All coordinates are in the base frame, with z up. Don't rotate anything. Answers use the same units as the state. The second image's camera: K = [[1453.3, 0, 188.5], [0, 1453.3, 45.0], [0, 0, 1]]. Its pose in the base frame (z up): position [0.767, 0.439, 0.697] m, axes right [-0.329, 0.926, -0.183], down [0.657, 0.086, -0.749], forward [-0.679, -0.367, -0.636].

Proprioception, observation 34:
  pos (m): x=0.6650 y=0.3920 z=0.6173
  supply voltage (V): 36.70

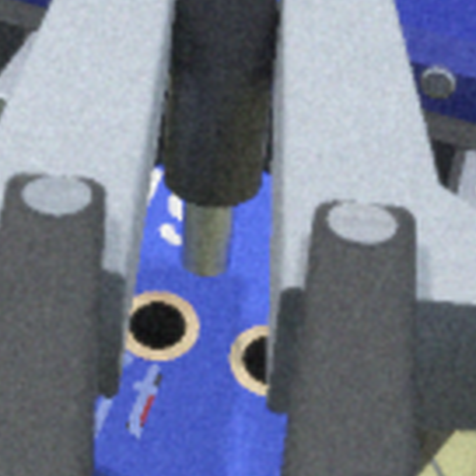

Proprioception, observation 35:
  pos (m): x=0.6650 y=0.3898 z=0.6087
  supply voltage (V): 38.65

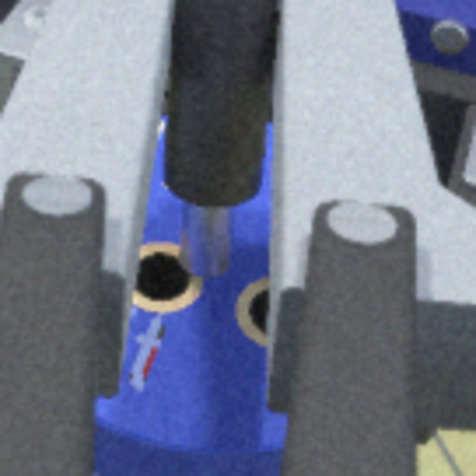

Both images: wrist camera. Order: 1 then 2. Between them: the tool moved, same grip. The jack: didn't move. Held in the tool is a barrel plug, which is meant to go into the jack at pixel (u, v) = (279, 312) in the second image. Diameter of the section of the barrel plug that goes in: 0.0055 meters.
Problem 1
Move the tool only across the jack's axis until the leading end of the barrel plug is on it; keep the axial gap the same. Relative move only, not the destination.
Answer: x=0.0022 y=0.0086 z=-0.0022
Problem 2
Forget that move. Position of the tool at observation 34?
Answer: x=0.6650 y=0.3920 z=0.6173
